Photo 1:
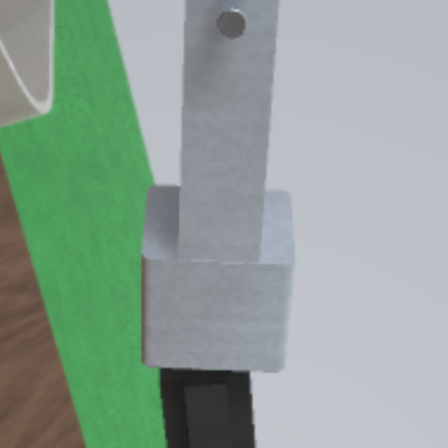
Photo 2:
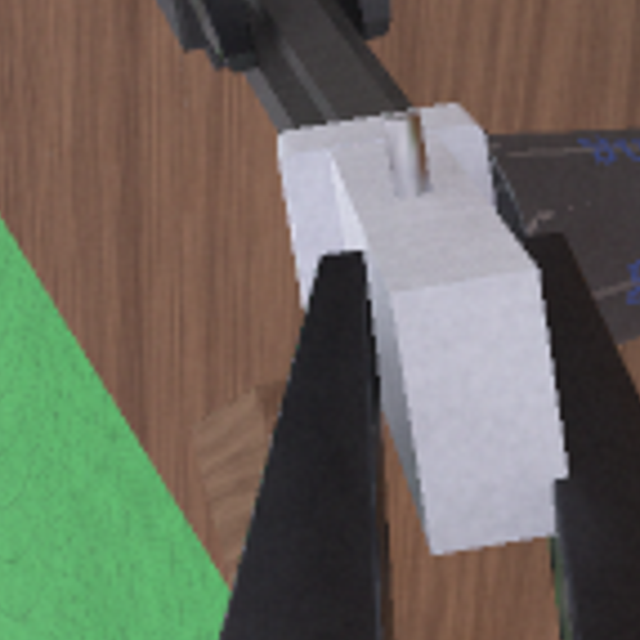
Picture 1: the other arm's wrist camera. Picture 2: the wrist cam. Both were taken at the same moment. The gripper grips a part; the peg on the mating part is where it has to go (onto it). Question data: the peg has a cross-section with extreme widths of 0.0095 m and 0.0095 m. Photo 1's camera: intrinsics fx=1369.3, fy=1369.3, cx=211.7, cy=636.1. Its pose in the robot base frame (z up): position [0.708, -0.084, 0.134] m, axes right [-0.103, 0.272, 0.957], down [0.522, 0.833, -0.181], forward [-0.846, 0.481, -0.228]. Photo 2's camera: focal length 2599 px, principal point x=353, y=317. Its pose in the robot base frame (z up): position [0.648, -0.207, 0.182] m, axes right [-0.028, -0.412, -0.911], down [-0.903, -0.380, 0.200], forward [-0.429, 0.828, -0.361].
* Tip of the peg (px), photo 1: x=203, y=369
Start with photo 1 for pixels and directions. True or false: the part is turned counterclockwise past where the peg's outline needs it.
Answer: False
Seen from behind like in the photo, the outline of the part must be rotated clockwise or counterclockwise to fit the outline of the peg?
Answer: counterclockwise
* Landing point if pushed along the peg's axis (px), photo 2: x=371, y=191
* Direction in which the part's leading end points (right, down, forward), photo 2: [-0.07, -0.20, 0.98]
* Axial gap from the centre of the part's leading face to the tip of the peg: 4.0 mm
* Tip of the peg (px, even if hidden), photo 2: x=388, y=186
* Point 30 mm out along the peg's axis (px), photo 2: x=497, y=350
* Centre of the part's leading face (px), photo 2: x=383, y=210
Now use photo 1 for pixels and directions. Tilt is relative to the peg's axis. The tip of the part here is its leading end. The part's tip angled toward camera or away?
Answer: away
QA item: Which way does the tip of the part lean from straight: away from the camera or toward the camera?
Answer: The tip leans 14.7° away from the camera.
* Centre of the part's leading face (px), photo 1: x=213, y=331
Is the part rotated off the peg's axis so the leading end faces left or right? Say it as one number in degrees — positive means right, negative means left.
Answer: -6.8
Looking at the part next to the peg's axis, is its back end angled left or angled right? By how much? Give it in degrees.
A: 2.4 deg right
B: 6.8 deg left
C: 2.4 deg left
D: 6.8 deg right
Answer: D
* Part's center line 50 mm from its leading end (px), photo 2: x=454, y=353
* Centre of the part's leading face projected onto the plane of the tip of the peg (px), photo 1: x=216, y=368
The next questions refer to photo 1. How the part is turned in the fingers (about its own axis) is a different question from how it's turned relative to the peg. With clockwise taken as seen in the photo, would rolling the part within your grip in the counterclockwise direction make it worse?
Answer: Yes
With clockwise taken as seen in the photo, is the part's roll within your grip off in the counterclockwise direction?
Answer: Yes
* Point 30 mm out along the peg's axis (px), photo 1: x=175, y=64
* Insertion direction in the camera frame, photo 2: [-0.23, -0.41, 0.88]
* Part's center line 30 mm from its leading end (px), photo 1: x=228, y=38
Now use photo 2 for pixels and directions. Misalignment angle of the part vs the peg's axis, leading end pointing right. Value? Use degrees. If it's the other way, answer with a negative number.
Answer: 9.1
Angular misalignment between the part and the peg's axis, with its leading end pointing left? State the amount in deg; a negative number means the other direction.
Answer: -9.1
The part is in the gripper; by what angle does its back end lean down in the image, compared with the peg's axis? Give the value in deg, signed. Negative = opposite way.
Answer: -13.2
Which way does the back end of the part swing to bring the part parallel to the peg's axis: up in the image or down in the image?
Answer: Down
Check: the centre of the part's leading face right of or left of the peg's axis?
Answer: Left
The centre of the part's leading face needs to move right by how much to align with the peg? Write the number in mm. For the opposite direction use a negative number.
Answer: 1.3
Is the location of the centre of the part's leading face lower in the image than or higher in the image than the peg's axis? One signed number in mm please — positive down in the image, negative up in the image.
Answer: 0.3
